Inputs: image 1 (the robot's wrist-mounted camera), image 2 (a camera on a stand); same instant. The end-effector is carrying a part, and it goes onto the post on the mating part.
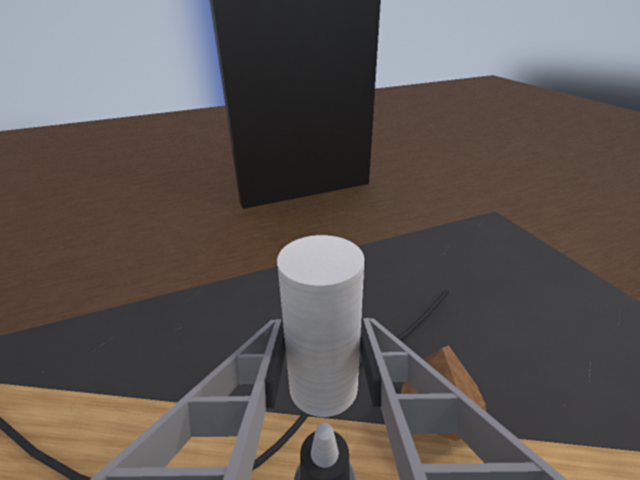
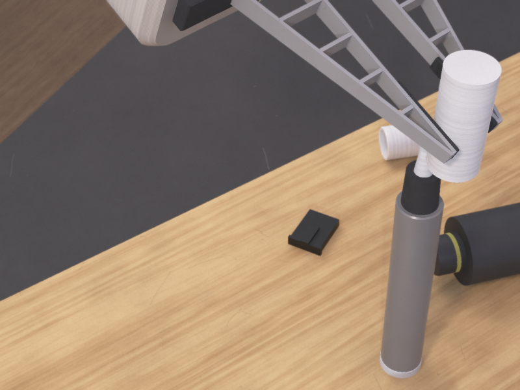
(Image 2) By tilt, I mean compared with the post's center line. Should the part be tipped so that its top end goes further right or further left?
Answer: left
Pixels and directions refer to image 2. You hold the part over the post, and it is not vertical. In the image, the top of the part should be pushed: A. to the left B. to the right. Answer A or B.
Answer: A
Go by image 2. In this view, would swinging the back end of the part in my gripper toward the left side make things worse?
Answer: No
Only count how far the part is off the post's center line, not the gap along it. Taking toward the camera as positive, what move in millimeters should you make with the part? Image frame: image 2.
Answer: -8 mm
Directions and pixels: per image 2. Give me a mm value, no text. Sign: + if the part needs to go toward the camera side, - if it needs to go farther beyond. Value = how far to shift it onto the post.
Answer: -8
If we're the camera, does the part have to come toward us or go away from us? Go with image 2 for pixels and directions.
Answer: away from us
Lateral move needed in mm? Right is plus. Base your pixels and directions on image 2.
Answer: -11 mm
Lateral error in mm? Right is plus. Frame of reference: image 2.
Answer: 11 mm
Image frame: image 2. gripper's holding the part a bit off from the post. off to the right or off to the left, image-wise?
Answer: to the right
